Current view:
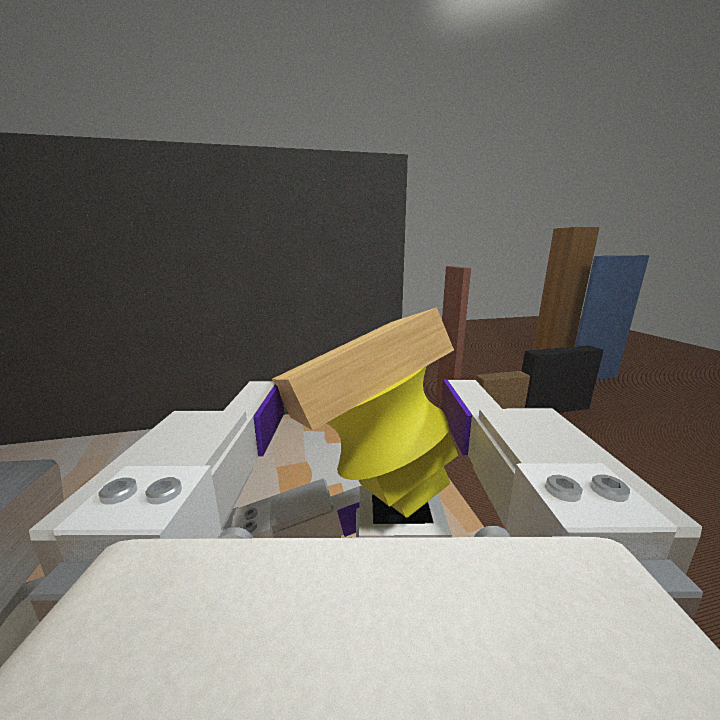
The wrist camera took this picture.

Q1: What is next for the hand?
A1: Tilt the held component's back end 24.6° right and 5.1° toward the camera, pivoting on its tip. Roll it 27.6° clockwise, as seen from its back end. Shift the held component 6.0 mm left and 2.4 mm toward the camera. Then guide it straight in.
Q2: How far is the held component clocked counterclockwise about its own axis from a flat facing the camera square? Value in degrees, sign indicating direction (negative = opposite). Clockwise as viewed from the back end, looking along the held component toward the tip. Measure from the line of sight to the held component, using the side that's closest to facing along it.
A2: 21.9
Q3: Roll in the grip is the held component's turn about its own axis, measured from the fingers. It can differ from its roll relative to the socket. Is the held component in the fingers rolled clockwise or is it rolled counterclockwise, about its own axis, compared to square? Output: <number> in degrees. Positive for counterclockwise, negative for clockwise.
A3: 25.7
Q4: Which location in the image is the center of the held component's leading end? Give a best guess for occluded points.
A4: (417, 494)
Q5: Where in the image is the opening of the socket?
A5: (401, 508)
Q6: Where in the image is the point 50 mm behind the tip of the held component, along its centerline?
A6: (364, 373)
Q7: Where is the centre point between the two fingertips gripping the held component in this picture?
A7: (362, 396)
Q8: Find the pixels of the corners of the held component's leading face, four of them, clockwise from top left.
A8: (387, 503), (427, 474), (449, 484), (407, 517)
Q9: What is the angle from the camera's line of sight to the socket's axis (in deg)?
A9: 48.5°
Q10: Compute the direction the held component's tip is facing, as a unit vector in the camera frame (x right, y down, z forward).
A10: [0.40, 0.91, 0.12]
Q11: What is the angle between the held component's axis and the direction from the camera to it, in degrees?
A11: 58.8°
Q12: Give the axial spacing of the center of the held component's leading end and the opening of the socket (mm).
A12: 5.2 mm
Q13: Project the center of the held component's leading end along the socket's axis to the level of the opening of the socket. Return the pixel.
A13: (417, 505)
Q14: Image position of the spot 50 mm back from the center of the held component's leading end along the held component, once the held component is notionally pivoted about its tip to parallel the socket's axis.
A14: (424, 367)
